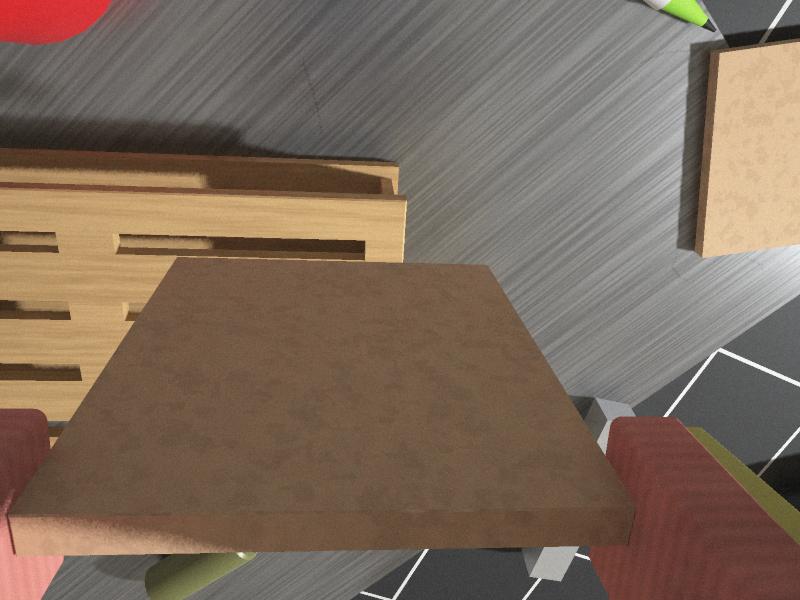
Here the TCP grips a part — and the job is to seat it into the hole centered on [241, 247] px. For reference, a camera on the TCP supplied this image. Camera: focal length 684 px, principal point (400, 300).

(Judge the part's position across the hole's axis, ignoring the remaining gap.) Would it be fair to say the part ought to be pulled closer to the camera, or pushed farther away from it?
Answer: pushed

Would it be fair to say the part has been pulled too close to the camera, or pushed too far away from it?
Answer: pulled

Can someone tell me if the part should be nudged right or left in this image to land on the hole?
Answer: It should be nudged left.

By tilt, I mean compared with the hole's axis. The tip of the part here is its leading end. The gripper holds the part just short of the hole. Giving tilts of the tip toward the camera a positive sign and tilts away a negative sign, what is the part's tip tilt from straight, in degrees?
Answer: -5°
